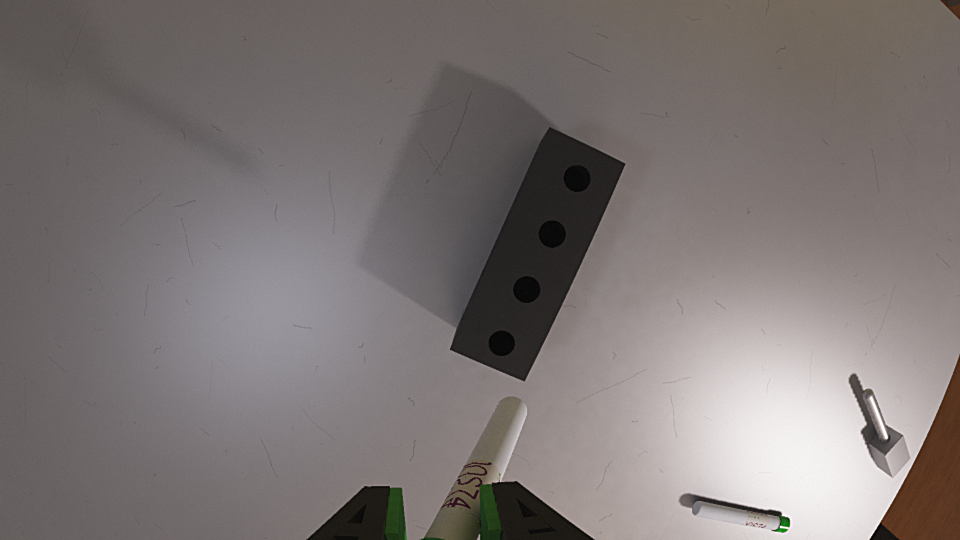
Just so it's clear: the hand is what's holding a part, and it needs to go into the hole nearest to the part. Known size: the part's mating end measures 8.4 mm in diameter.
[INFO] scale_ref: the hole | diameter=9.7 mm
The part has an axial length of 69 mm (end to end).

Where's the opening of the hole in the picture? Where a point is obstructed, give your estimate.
(501, 343)
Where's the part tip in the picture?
(512, 408)
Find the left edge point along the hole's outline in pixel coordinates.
(488, 344)
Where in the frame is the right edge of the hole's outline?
(515, 342)
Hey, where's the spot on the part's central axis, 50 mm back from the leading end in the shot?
(459, 520)
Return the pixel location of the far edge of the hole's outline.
(502, 356)
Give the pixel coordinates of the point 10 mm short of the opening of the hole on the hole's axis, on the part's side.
(502, 351)
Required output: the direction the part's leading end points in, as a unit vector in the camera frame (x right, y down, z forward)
[0.25, -0.16, 0.96]
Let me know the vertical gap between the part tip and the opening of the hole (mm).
45.0 mm
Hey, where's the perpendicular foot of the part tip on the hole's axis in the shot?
(504, 388)
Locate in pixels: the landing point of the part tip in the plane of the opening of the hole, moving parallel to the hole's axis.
(508, 359)
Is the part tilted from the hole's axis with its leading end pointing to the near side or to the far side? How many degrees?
near side, 1°
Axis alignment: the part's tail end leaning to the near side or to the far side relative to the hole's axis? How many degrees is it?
far side, 1°
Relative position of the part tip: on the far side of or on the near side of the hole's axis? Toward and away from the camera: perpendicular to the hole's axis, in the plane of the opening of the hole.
far side
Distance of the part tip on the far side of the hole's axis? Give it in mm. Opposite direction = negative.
6.3
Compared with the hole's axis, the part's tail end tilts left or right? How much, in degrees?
left, 13°
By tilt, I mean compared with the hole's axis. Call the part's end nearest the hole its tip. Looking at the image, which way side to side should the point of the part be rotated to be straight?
Left
